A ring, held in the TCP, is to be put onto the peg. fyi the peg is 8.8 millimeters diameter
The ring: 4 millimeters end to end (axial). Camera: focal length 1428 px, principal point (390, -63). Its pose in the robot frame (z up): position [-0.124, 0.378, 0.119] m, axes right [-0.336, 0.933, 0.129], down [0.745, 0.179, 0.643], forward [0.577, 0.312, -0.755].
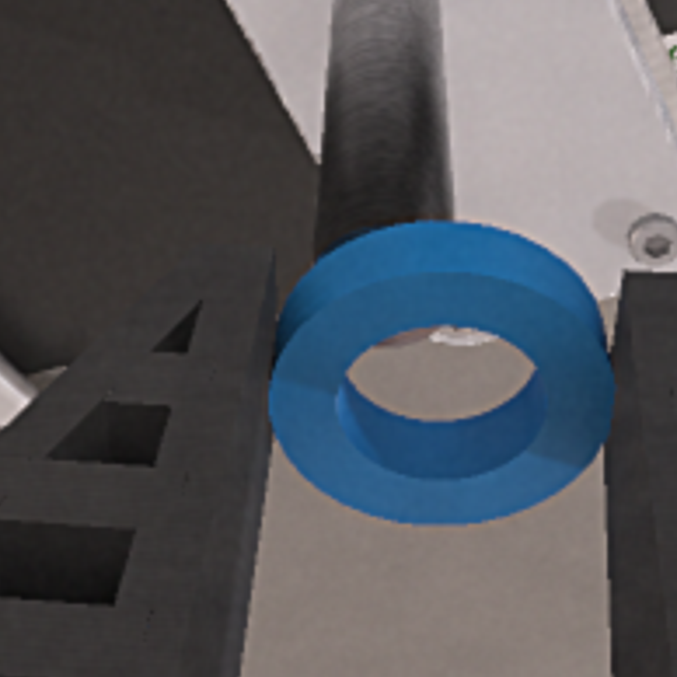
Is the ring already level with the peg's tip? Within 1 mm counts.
Yes
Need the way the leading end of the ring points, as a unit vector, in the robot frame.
[0.16, 0.19, -0.97]
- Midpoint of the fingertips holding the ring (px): (444, 331)
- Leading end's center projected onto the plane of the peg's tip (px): (439, 339)
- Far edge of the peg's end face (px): (387, 348)
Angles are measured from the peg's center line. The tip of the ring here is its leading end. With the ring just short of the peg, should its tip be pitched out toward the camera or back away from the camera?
Back away from the camera
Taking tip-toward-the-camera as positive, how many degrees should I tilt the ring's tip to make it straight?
-4 degrees
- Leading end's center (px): (439, 348)
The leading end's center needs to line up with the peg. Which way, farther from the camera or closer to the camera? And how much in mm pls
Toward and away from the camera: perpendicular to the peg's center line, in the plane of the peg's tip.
Closer, 3.8 mm
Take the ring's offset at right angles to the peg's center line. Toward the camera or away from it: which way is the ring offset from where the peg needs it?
Away
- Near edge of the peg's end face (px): (383, 225)
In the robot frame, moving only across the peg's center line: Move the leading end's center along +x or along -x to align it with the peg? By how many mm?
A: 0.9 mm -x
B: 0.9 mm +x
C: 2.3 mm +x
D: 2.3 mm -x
D
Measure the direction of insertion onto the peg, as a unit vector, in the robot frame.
[0.22, 0.21, -0.95]
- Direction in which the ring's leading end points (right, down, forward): [0.00, -0.47, 0.88]
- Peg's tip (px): (385, 287)
